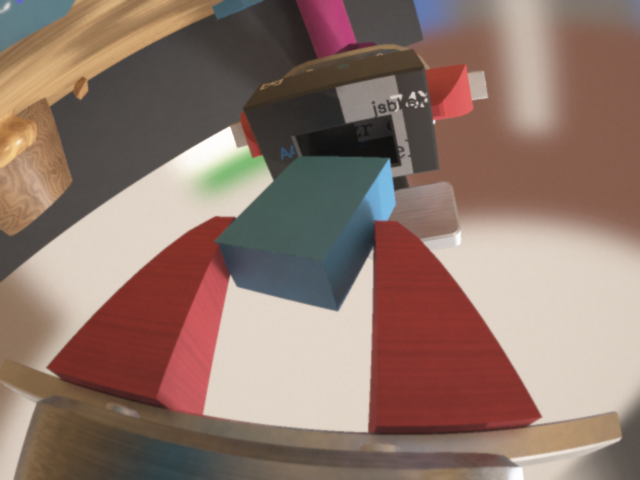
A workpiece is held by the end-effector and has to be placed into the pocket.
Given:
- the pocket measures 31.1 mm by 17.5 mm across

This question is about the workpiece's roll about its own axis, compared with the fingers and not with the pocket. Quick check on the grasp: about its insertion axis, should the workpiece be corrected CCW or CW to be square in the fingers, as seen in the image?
CW

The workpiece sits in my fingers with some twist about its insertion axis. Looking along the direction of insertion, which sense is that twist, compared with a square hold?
Counterclockwise

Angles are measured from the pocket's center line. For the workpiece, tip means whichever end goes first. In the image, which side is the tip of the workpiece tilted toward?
Right

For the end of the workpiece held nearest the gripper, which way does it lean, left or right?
left

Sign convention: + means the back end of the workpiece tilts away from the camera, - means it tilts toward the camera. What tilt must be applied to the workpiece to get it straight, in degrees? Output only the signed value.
-1.5

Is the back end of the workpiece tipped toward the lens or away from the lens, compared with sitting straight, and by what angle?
Away from the lens, 1.5°

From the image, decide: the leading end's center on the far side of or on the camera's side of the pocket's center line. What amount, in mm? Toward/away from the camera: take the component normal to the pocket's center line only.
0 mm

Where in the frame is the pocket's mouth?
(347, 150)

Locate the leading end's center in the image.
(346, 179)

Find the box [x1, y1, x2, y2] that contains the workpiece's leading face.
[298, 156, 395, 204]

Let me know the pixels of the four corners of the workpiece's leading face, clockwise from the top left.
(298, 156), (389, 157), (395, 204), (309, 197)

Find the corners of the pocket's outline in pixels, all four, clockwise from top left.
(294, 137), (389, 117), (398, 164), (310, 180)

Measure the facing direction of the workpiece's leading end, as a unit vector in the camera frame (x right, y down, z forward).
[0.44, -0.63, 0.65]

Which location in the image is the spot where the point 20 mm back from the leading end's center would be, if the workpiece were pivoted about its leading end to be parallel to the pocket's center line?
(343, 223)

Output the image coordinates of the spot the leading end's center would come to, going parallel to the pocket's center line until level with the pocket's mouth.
(347, 150)
